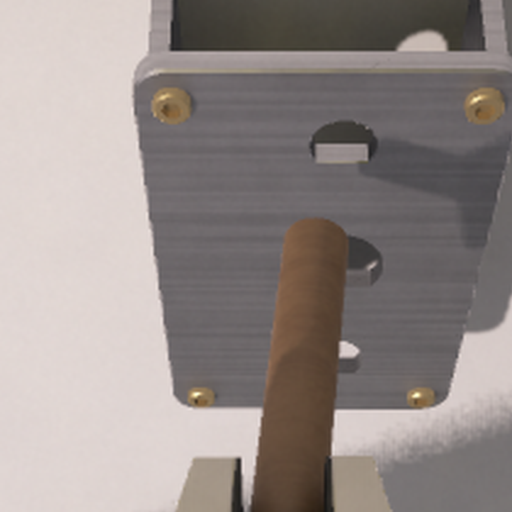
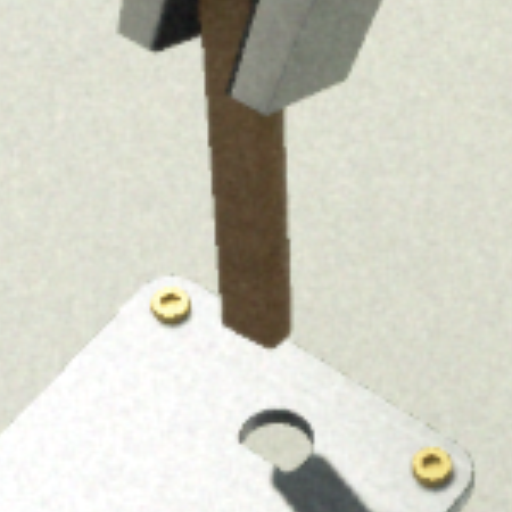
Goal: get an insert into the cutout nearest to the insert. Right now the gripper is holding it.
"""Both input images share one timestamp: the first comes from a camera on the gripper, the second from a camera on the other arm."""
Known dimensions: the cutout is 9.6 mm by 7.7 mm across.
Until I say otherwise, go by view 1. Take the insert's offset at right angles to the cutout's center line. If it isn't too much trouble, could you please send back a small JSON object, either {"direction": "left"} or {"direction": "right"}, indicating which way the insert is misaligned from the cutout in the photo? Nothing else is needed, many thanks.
{"direction": "left"}
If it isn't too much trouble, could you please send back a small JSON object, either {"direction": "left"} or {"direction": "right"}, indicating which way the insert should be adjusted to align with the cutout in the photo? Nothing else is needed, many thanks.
{"direction": "right"}
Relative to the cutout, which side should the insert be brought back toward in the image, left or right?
Right
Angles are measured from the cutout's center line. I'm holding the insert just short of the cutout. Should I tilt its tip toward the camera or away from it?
Toward the camera.
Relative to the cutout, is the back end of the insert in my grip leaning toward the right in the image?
No
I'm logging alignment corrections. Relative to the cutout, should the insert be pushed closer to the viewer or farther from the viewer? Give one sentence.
It should be pushed farther from the viewer.
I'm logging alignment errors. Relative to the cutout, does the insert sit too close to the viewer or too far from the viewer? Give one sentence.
It sits too close to the viewer.
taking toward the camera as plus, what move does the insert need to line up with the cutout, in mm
-2.9 mm
